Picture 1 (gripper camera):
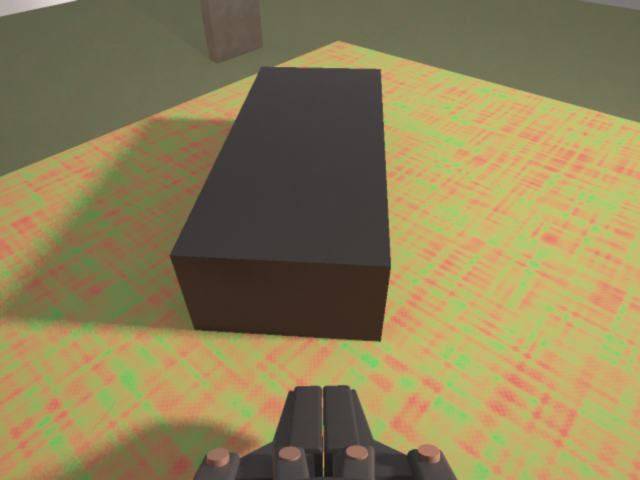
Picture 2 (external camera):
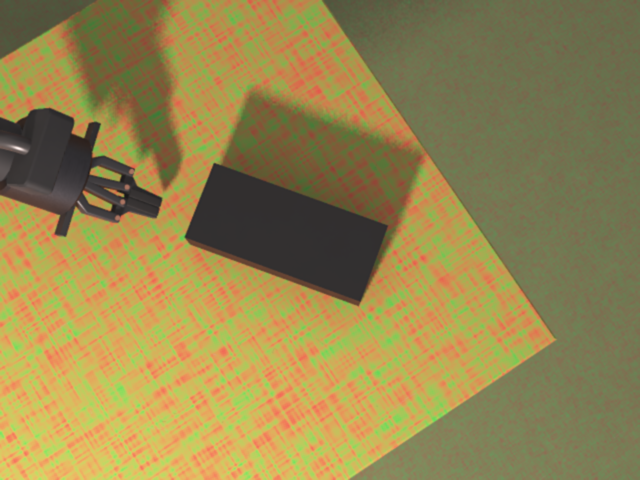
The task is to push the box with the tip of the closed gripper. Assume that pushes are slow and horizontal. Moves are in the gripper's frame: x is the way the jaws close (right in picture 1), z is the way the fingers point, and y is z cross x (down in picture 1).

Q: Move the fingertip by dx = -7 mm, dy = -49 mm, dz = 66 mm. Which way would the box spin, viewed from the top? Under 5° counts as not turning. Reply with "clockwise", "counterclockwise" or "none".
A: none
